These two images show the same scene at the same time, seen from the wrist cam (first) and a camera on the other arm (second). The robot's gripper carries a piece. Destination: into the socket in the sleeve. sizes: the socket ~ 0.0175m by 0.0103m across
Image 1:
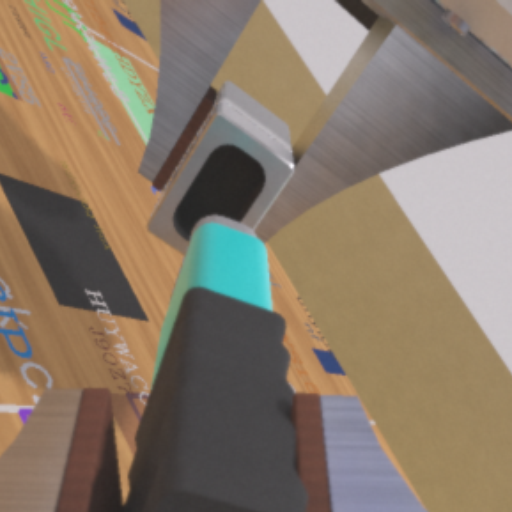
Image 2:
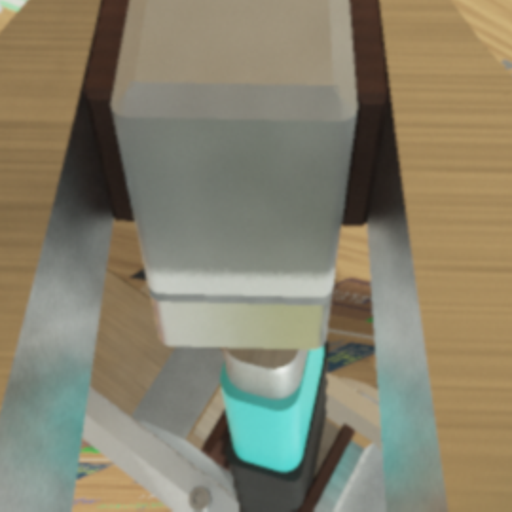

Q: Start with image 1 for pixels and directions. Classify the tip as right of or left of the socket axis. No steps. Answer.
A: Right
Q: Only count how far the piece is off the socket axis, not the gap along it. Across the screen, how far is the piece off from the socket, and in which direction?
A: 1 mm to the right
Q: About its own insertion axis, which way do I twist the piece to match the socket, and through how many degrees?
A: Clockwise, through 14 degrees.
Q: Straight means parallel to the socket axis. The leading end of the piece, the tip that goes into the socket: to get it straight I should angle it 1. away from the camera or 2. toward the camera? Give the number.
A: 1
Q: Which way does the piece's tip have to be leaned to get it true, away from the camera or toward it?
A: Away
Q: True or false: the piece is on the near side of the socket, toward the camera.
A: False
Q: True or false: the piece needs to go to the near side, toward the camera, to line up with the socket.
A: True
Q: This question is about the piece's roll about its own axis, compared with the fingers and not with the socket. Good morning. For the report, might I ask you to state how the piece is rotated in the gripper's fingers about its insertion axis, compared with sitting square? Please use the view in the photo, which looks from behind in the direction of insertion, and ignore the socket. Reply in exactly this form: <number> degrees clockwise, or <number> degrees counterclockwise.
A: 19 degrees clockwise
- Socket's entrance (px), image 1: [218, 199]
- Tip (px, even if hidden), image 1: [213, 273]
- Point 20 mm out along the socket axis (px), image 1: [211, 236]
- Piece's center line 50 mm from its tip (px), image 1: [202, 471]
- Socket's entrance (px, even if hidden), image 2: [245, 237]
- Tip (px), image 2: [271, 301]
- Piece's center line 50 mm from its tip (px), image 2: [282, 433]
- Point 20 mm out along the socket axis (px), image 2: [247, 321]
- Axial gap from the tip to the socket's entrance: 22 mm
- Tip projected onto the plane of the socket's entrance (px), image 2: [274, 205]
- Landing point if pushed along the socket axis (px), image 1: [220, 228]
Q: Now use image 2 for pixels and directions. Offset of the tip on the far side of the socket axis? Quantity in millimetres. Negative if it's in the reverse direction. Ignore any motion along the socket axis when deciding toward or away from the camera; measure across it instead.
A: +4
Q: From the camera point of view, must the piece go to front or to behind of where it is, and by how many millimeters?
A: To front, 4 mm
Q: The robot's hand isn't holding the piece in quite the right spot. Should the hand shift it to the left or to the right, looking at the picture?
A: It should shift it to the left.
